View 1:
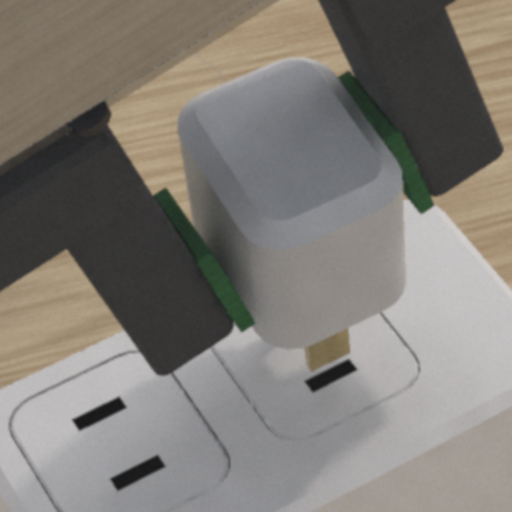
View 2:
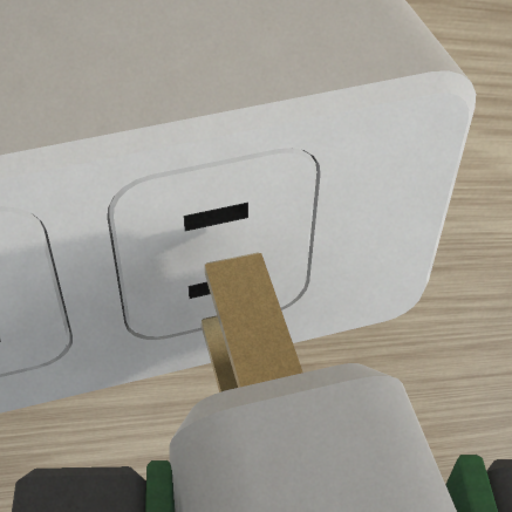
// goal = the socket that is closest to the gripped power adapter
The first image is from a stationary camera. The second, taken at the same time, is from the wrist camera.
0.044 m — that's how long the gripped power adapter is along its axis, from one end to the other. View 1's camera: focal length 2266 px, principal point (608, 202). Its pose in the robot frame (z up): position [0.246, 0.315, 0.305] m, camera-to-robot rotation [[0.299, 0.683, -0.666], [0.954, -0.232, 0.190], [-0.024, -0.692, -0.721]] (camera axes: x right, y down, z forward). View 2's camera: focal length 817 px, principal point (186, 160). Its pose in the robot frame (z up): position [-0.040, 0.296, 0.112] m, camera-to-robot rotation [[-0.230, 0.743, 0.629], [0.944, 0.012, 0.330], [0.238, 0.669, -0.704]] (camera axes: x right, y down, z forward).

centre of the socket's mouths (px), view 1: (310, 347)
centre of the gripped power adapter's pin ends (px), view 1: (307, 328)
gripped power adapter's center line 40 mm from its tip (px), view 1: (289, 157)
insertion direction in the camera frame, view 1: [0.02, 0.69, 0.72]
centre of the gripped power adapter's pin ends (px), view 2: (228, 288)
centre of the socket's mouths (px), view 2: (217, 253)
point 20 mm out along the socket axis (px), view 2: (270, 402)
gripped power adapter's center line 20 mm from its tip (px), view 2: (282, 462)
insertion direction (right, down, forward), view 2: [-0.24, -0.67, 0.70]
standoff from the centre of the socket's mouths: 4.9 mm
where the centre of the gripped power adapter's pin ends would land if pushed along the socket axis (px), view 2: (217, 256)
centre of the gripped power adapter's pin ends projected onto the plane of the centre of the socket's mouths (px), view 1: (311, 350)

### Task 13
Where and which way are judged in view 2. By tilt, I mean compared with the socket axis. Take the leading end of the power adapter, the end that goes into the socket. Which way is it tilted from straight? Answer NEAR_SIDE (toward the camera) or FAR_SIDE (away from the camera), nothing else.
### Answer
NEAR_SIDE

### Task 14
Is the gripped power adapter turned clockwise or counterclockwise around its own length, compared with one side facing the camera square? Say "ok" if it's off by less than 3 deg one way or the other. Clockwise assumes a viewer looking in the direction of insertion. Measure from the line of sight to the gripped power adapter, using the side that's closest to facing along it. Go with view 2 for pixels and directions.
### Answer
clockwise

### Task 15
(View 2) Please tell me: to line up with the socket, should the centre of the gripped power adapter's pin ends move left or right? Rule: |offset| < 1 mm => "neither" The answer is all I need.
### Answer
neither

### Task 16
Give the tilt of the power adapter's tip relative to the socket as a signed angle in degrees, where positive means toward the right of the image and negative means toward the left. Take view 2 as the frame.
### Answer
+2°

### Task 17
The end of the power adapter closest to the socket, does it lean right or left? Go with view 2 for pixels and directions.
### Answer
It leans right.

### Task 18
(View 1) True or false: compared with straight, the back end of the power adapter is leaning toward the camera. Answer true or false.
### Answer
true
